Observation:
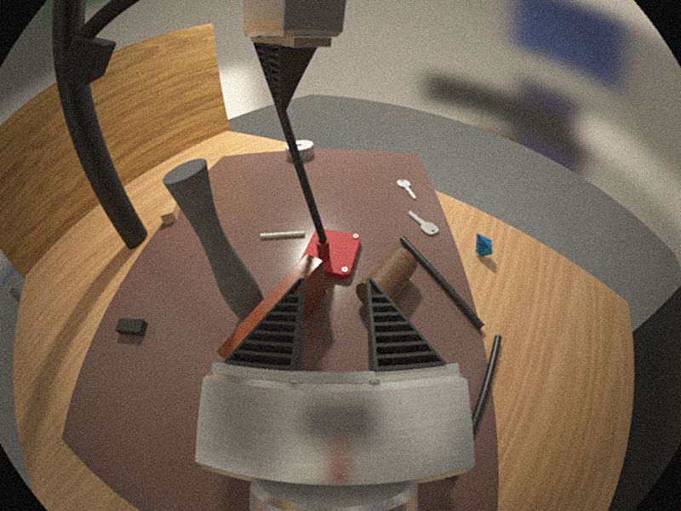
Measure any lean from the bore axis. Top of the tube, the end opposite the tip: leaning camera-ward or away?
Away

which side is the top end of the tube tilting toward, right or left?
left

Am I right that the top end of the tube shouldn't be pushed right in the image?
No

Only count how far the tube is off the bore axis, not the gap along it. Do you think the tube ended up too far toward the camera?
Yes

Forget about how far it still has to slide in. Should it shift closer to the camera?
No

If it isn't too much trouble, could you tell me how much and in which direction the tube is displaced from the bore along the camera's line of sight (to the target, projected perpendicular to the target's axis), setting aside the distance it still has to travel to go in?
2.2 mm toward the camera
